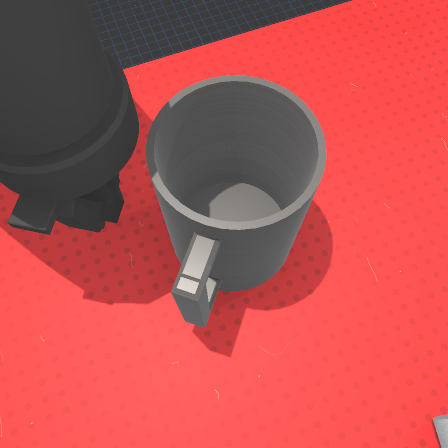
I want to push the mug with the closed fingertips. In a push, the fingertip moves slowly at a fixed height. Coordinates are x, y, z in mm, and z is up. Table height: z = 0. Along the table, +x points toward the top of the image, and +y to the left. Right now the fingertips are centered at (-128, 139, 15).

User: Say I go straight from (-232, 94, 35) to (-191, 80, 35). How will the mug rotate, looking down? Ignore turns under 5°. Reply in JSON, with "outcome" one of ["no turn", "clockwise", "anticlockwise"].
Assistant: {"outcome": "no turn"}
